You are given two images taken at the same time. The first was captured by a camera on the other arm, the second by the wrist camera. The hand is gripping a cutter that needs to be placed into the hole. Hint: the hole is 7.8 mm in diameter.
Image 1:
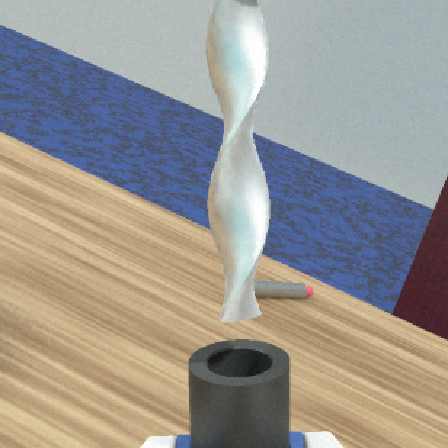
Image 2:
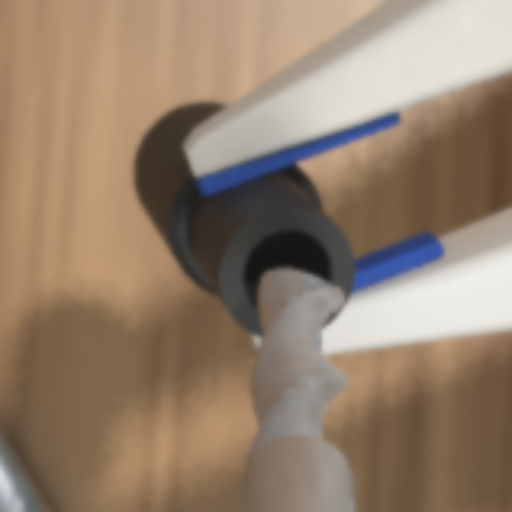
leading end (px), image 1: [239, 317]
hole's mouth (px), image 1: [239, 361]
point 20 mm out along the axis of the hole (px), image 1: [237, 201]
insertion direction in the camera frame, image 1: [-0.01, 0.96, 0.28]
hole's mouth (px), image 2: [287, 274]
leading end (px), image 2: [301, 290]
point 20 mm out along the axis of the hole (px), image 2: [340, 339]
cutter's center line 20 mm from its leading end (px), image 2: [300, 380]
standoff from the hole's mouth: 0.6 cm
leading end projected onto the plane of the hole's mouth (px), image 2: [287, 273]
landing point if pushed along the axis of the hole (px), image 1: [240, 361]
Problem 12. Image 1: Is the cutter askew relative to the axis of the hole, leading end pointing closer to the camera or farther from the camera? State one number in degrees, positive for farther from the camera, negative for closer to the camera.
-13
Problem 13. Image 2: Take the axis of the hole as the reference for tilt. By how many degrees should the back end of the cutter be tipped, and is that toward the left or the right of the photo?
13°, toward the right.
